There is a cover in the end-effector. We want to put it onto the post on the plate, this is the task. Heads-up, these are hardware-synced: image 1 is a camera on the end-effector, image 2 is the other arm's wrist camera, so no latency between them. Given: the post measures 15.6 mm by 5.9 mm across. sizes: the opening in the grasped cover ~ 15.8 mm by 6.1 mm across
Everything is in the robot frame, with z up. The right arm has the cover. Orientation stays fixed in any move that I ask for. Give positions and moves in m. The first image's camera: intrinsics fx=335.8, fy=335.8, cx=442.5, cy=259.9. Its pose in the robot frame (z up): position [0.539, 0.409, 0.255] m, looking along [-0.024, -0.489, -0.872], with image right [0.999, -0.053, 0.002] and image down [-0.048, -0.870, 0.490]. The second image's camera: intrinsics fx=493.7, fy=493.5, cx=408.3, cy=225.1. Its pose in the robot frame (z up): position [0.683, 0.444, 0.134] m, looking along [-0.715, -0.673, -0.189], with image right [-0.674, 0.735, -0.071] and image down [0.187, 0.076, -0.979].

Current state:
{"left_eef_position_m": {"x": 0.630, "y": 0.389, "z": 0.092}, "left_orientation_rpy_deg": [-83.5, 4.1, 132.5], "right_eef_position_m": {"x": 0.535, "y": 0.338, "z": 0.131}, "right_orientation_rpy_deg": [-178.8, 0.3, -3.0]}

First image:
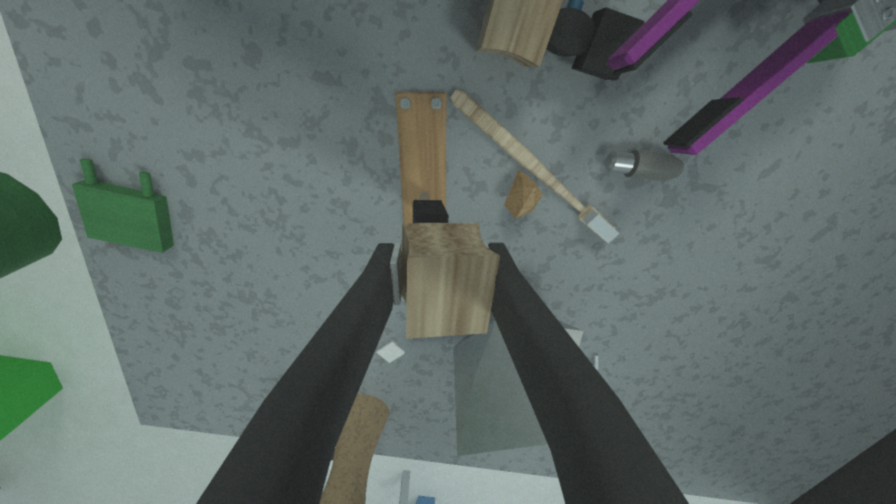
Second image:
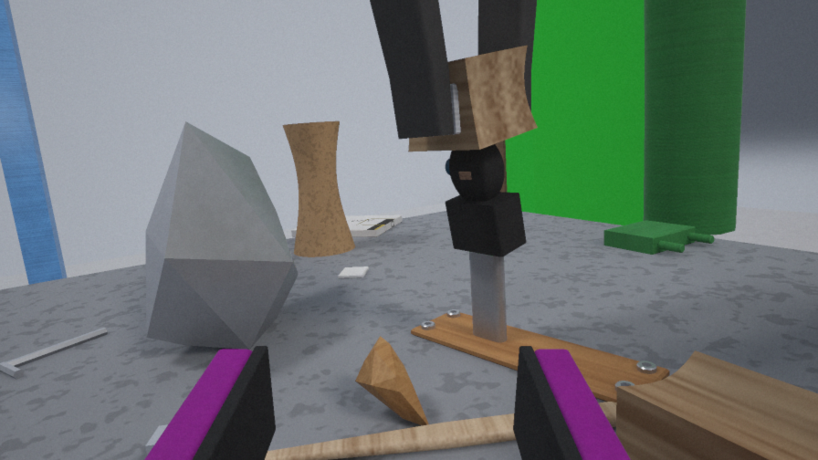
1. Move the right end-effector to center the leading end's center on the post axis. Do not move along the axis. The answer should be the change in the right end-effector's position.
{"x": -0.003, "y": -0.003, "z": 0.000}
